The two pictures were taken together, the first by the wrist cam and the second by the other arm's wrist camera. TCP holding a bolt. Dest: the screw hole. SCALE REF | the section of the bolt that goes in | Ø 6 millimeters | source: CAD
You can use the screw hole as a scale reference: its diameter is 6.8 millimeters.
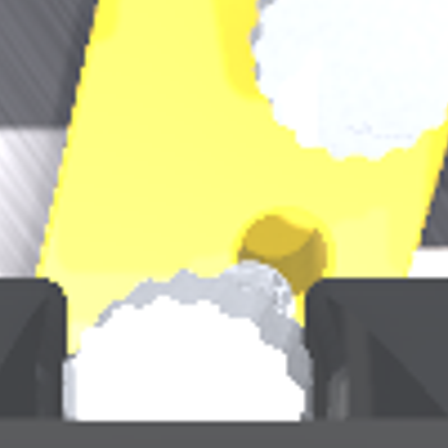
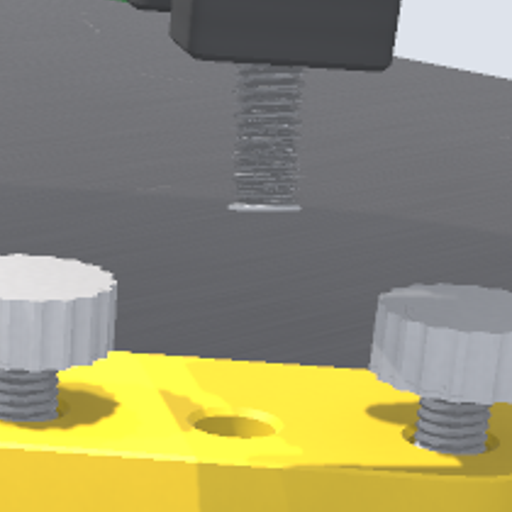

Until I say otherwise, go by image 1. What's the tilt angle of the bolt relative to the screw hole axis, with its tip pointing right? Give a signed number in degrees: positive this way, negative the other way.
12
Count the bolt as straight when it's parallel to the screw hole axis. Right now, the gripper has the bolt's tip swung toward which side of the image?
Right
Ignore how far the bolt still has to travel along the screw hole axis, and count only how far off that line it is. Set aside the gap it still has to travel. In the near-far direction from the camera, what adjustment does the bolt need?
Move it farther from the camera.
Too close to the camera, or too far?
Too close.
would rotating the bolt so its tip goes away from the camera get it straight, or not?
no
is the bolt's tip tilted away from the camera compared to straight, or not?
yes
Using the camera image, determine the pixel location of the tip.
(251, 303)
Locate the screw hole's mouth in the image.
(283, 258)
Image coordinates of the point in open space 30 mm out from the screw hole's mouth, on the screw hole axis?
(315, 396)
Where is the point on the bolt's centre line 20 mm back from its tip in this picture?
(189, 405)
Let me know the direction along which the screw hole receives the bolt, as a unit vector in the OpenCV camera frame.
[0.01, -0.37, 0.93]
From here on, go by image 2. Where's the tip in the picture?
(264, 210)
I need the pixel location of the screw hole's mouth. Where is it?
(235, 422)
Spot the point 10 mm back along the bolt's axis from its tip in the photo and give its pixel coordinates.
(269, 79)
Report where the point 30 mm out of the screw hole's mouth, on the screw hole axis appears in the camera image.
(269, 41)
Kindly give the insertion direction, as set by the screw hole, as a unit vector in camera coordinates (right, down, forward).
[-0.04, 0.89, 0.46]
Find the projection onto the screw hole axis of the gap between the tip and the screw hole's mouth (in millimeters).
17 mm
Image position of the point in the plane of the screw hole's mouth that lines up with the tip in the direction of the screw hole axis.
(245, 409)
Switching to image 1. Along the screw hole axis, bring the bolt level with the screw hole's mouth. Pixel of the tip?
(241, 237)
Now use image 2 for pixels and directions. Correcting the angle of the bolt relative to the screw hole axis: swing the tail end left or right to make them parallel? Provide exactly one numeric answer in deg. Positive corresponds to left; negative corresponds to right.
-3
